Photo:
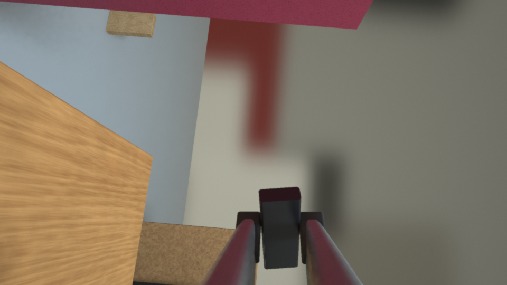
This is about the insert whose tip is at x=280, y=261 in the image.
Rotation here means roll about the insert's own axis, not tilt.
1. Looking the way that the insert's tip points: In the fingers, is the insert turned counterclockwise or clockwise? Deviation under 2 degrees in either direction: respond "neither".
Counterclockwise
